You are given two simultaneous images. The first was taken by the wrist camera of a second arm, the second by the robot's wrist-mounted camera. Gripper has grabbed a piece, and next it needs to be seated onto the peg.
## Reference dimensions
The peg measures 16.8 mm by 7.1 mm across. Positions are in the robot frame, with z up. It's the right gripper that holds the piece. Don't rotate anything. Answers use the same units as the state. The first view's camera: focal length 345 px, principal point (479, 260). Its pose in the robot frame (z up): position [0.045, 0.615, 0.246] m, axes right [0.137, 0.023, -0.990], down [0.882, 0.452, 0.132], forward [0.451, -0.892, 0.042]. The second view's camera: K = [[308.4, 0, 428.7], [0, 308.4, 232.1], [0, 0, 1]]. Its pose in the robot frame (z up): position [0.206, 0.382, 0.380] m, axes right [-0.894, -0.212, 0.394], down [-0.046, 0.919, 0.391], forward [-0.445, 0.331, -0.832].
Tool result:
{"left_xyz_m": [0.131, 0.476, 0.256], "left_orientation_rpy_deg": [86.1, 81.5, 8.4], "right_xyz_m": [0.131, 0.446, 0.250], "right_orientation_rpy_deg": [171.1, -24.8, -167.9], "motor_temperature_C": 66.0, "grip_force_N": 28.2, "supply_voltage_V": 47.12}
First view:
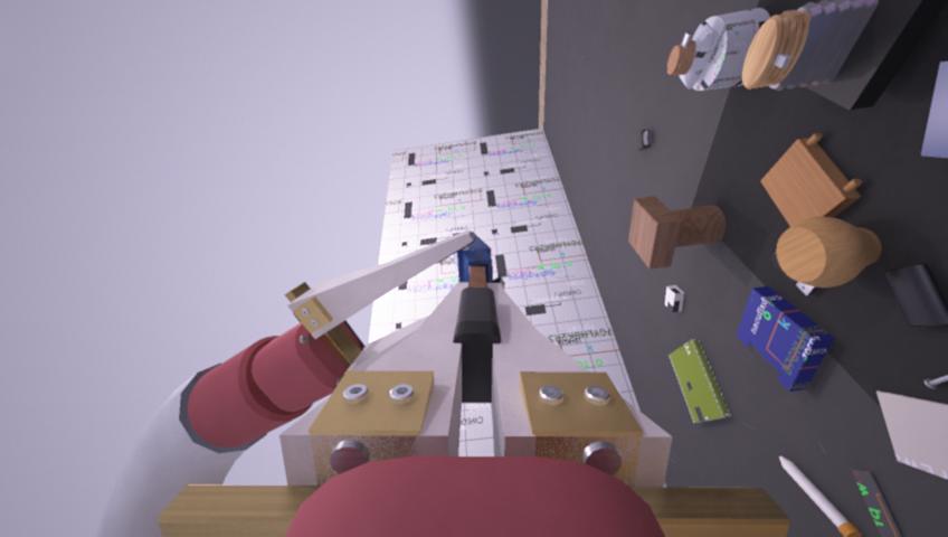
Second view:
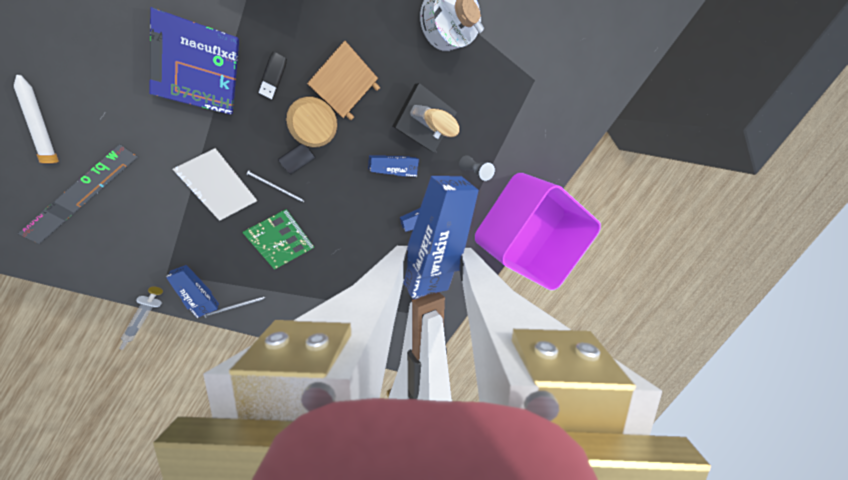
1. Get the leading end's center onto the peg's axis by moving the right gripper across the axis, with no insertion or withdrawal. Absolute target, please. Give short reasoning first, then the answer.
Now at [0.131, 0.446, 0.250]
Move by [-0.001, 0.000, 0.001]
x: 0.131 - 0.001 = 0.130
y: 0.446 + 0.000 = 0.446
z: 0.250 + 0.001 = 0.251
Final answer: [0.130, 0.446, 0.251]

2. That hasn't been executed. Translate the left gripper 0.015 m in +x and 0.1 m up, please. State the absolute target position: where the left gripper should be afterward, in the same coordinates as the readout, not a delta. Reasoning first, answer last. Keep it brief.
Now at [0.131, 0.476, 0.256]
Move by [0.015, 0.000, 0.100]
x: 0.131 + 0.015 = 0.146
y: 0.476 + 0.000 = 0.476
z: 0.256 + 0.100 = 0.356
Final answer: [0.146, 0.476, 0.356]
